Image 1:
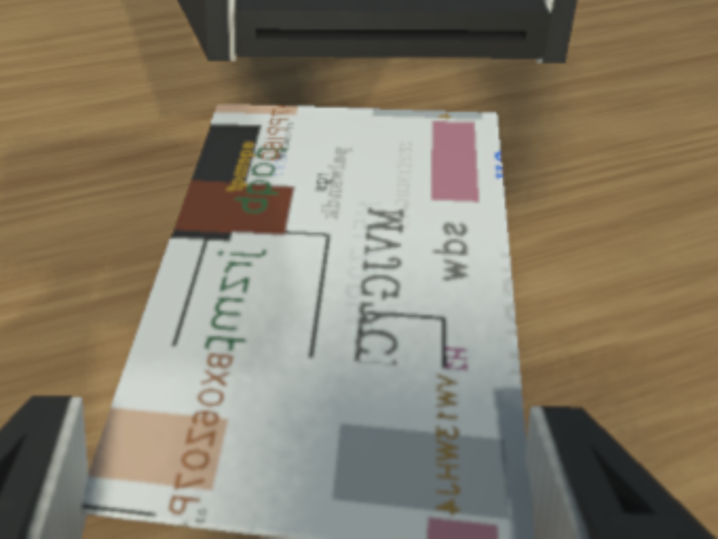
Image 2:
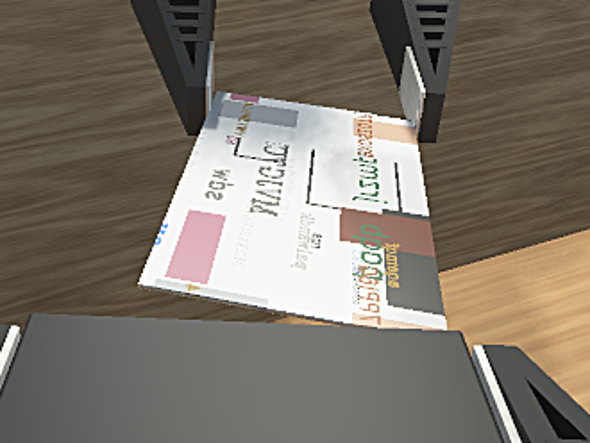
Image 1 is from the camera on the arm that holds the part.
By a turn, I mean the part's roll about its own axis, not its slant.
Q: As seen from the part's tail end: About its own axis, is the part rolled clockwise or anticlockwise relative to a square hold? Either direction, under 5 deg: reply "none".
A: none

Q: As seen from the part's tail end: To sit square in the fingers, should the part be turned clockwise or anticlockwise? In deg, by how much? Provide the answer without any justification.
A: Clockwise, 4 deg
